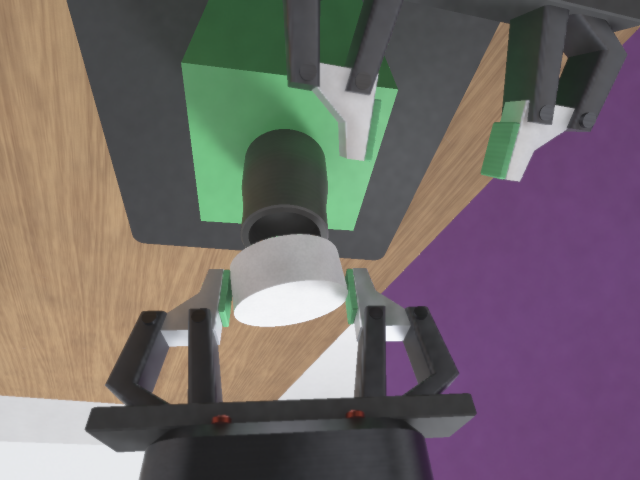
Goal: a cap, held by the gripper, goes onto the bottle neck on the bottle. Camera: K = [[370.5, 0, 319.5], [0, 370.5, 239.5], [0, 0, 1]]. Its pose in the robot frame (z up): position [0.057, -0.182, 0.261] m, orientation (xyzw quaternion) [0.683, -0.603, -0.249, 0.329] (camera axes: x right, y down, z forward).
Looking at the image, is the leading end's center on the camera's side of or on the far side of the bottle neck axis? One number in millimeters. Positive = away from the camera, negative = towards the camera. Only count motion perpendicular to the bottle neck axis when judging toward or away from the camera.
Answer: 2
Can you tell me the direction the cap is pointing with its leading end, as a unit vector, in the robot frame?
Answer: [0.17, 0.18, -0.97]
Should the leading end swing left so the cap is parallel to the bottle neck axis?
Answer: No
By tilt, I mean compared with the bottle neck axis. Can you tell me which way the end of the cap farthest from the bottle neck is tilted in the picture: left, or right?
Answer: Right
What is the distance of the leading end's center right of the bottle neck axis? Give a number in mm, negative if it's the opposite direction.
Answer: 0
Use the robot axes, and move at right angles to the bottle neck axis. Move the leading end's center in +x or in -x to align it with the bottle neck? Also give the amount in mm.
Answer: +x, 1 mm
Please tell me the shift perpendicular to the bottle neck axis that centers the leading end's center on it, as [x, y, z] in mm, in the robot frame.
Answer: [1.5, 0.2, 0.0]
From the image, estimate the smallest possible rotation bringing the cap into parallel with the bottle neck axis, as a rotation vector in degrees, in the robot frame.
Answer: [-10, 10, 0]
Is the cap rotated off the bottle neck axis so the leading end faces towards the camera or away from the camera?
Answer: Towards
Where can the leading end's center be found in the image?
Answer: [284, 262]
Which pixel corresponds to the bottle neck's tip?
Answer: [284, 237]
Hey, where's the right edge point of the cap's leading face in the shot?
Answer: [336, 255]
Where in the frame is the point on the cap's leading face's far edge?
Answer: [283, 285]
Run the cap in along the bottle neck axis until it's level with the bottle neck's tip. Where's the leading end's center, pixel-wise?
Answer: [285, 240]
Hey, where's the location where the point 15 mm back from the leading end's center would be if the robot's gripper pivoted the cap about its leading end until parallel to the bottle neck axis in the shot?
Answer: [284, 296]
